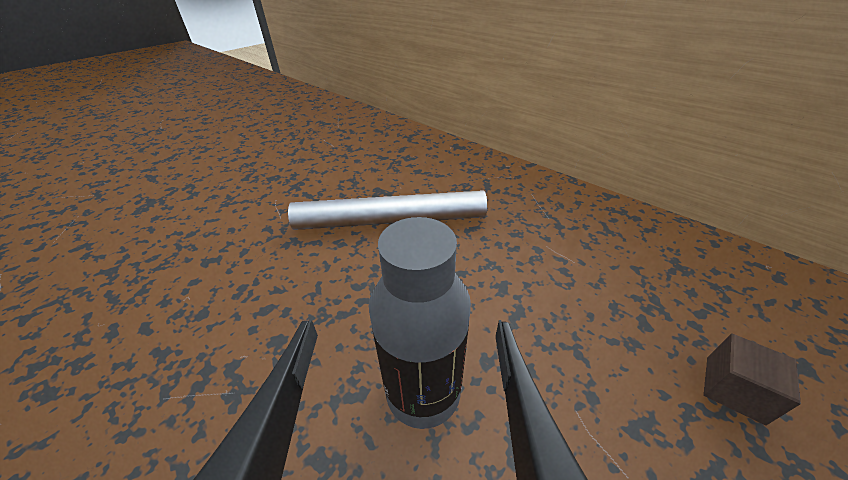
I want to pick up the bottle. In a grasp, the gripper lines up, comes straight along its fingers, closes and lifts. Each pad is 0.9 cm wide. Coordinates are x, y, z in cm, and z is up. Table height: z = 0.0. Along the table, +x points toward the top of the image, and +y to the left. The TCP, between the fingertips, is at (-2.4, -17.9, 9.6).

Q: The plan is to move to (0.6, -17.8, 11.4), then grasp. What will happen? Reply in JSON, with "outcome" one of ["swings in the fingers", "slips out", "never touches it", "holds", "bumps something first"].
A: {"outcome": "holds"}

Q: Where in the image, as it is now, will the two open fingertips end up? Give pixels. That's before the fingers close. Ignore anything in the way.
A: (318, 227) and (485, 227)
